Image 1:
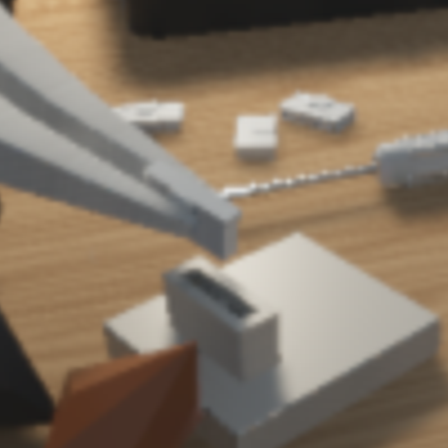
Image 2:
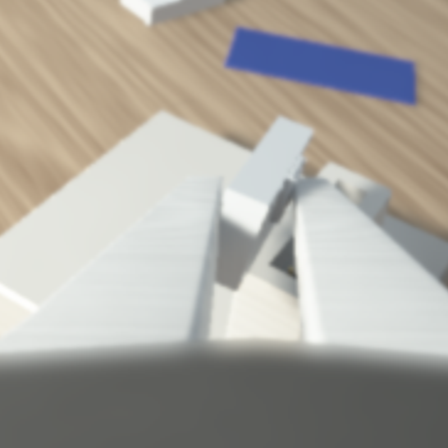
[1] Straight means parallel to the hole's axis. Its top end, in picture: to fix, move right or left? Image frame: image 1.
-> left

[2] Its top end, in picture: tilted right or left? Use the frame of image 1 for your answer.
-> right

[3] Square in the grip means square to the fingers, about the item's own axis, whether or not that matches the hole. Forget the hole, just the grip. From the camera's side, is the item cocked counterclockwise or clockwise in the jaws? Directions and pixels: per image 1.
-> clockwise

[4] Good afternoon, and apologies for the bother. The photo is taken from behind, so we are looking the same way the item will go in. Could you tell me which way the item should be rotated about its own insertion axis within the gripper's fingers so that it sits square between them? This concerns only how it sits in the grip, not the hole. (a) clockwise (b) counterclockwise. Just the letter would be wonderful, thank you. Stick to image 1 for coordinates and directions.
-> b

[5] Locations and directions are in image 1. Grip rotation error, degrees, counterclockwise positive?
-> -16°

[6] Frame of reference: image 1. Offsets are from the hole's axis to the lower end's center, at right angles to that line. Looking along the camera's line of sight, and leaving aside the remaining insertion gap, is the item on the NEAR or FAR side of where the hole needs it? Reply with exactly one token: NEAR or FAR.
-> FAR

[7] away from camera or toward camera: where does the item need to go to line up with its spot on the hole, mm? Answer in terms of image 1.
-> toward camera, 18.4 mm

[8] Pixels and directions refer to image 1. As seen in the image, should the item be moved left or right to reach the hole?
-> Right

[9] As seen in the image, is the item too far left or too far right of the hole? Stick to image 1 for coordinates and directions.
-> Too far left

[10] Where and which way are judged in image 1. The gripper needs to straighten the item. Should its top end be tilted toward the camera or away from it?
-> away

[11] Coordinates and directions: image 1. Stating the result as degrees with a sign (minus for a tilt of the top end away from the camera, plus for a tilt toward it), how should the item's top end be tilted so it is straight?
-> -12°

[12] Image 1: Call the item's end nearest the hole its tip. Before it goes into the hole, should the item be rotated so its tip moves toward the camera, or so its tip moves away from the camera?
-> It should be rotated so its tip moves toward the camera.

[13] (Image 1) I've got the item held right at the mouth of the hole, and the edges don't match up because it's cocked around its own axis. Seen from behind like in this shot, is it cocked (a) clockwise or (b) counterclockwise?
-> b
